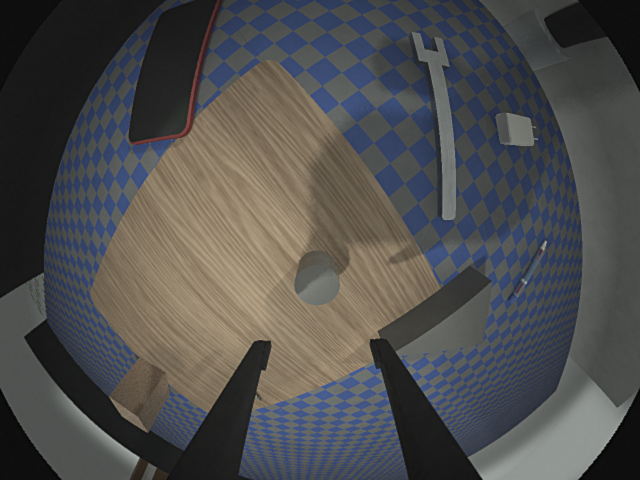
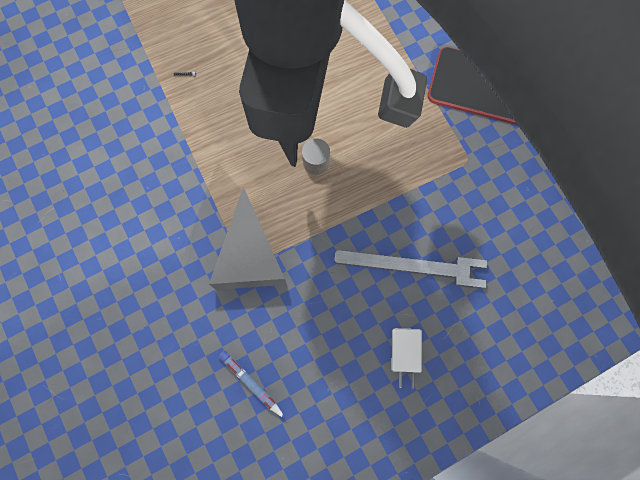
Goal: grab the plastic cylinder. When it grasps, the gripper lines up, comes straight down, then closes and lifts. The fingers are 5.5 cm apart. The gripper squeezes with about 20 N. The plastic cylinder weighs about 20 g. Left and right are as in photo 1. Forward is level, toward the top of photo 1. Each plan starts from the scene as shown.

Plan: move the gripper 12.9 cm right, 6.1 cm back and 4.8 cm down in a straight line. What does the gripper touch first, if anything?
The triangular block

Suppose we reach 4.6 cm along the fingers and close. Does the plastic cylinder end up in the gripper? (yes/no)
no

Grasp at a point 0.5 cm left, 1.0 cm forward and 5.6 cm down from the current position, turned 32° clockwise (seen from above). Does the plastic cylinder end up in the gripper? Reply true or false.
true

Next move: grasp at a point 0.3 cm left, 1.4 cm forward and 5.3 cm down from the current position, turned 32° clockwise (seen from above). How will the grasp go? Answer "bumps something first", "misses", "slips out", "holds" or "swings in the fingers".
holds

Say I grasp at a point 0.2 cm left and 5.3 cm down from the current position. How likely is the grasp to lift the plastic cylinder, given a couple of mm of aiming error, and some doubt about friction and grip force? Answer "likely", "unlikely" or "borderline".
unlikely

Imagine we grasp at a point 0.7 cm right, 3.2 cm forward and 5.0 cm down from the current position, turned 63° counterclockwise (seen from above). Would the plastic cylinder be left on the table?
Yes.

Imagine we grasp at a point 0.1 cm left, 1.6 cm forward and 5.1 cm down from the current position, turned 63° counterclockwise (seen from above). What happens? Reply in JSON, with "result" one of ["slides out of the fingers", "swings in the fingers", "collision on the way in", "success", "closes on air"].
{"result": "success"}

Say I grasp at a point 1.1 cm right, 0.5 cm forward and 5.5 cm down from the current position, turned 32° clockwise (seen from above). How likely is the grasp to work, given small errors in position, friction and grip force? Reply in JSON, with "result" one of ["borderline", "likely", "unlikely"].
{"result": "unlikely"}

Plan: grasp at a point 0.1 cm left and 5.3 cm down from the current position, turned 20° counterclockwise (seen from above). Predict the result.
A finger catches its edge, and pushes it aside.

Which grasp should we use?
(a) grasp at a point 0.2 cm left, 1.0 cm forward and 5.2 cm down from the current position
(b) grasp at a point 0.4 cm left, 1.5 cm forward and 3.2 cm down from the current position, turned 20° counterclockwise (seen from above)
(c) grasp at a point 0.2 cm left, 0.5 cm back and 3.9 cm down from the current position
(a)

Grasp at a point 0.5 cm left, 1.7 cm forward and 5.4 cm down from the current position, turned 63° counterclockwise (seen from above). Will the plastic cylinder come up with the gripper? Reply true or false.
true

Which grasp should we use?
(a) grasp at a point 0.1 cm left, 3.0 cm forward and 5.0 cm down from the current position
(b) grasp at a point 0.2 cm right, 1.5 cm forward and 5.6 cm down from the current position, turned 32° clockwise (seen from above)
(b)

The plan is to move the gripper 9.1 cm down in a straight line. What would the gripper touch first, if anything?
The table
